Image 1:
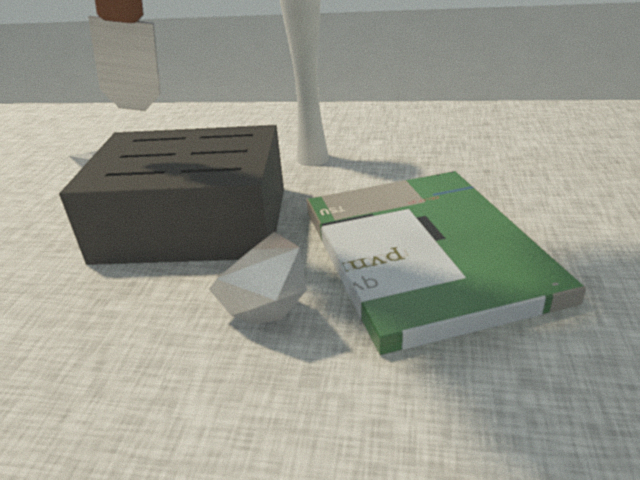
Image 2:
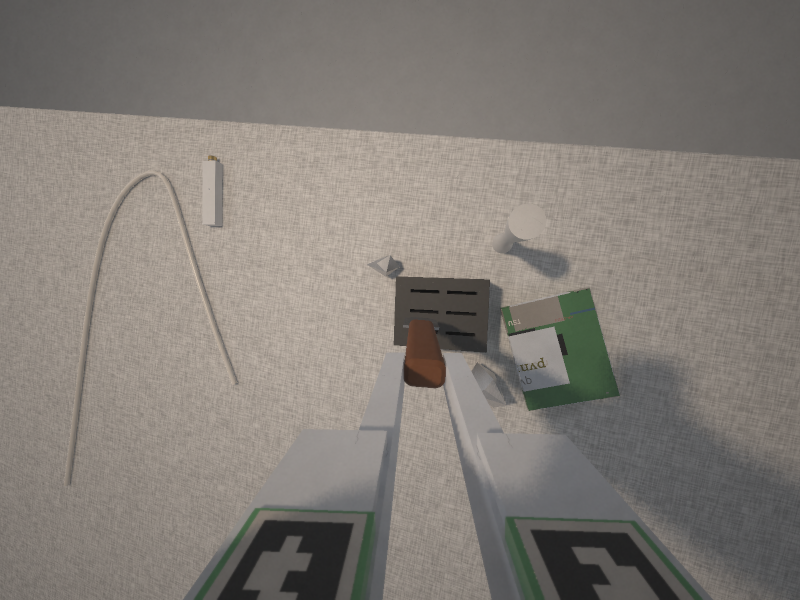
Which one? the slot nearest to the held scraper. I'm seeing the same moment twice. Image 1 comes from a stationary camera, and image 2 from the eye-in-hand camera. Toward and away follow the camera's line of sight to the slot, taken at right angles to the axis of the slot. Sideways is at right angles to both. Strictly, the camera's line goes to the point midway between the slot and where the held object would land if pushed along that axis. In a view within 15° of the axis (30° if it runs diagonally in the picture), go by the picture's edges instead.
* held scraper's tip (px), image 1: (132, 109)
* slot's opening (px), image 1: (147, 155)
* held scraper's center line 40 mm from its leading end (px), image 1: (120, 11)
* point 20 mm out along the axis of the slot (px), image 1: (136, 113)
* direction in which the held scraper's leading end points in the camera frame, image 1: [-0.09, 0.80, 0.59]
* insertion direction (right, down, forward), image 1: [0.06, 0.83, 0.55]
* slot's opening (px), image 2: (424, 311)
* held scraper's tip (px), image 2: (420, 318)
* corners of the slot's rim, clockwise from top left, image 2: (409, 308), (438, 310), (438, 313), (409, 312)
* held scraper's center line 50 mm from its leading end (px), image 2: (421, 331)
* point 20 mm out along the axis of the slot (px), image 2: (421, 313)
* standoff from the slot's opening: 23.0 mm
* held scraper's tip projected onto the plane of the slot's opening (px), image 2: (423, 314)
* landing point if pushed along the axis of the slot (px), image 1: (145, 158)
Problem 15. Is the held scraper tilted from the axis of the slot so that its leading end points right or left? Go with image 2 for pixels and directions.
left
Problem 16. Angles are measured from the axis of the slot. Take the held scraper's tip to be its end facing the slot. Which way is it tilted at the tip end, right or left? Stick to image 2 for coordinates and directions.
left
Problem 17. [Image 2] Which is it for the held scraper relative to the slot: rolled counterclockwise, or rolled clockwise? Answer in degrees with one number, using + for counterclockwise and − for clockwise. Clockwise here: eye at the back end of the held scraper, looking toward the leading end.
-2
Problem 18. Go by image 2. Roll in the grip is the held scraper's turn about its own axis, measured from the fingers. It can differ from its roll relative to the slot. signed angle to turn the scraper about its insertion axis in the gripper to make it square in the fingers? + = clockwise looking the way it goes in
-4°
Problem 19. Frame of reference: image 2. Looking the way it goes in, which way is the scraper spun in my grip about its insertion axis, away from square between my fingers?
Clockwise
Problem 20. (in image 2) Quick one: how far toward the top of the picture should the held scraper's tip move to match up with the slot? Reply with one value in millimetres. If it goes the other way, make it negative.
3.2
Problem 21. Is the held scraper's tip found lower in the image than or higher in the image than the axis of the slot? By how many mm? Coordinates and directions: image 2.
lower, 3.2 mm
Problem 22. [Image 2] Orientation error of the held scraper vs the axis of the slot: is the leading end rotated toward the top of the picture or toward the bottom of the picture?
up
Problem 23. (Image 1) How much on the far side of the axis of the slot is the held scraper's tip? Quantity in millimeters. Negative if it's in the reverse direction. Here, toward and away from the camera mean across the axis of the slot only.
-2.9
